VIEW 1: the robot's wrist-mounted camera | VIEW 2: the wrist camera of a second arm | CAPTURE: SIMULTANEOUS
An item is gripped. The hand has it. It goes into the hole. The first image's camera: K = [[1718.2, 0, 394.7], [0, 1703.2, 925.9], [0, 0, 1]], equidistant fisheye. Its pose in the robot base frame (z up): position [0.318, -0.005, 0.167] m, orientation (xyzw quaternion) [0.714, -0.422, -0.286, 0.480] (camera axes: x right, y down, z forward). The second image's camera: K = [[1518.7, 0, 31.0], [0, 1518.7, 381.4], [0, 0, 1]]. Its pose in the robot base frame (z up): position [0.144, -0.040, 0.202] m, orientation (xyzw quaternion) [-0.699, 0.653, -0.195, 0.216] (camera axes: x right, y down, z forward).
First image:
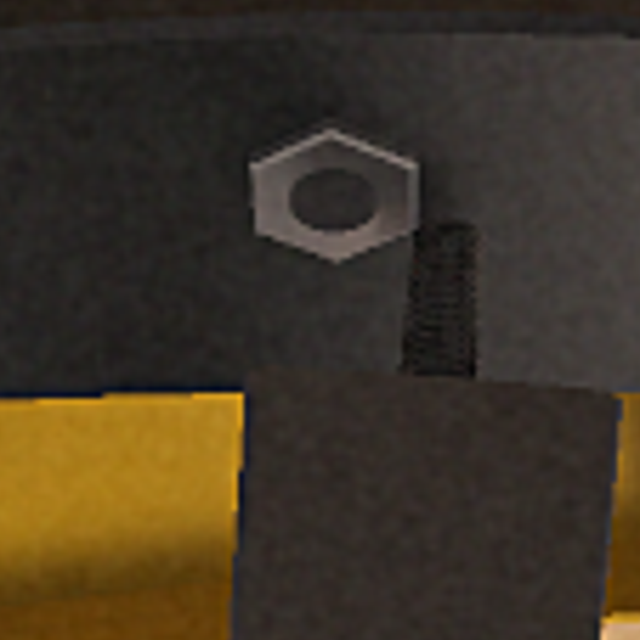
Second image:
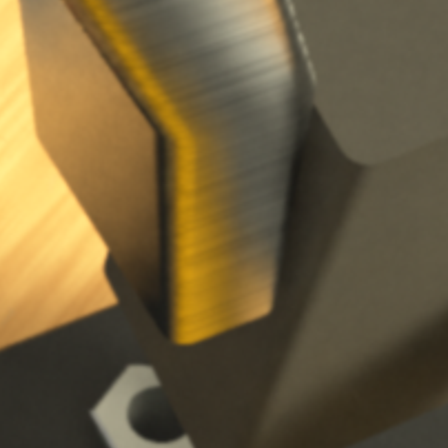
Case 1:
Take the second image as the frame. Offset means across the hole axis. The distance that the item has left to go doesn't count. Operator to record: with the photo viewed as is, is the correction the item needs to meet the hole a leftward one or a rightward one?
Leftward

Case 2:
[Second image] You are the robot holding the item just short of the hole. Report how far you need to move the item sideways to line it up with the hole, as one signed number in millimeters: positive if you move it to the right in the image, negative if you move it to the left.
-9 mm

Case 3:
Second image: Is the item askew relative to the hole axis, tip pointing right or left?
left

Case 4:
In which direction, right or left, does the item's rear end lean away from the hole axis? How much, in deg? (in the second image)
3° right

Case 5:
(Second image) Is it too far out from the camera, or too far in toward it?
Too far out from the camera, 3 mm.

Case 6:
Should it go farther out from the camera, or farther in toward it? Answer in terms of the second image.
Farther in toward the camera, 3 mm.

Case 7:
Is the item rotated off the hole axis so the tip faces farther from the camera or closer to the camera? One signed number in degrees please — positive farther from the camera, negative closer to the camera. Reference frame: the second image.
12

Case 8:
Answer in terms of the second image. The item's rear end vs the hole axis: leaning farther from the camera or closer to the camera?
closer
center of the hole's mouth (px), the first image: (333, 201)
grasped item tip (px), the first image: (449, 235)
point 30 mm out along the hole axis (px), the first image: (322, 496)
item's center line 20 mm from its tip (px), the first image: (431, 451)
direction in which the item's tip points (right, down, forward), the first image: [0.08, -0.98, 0.18]
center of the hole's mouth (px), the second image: (160, 414)
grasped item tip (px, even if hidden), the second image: (251, 402)
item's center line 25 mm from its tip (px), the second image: (291, 305)
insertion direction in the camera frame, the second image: [0.01, 0.56, 0.83]
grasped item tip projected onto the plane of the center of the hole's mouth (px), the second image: (251, 406)
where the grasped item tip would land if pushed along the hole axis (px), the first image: (449, 229)
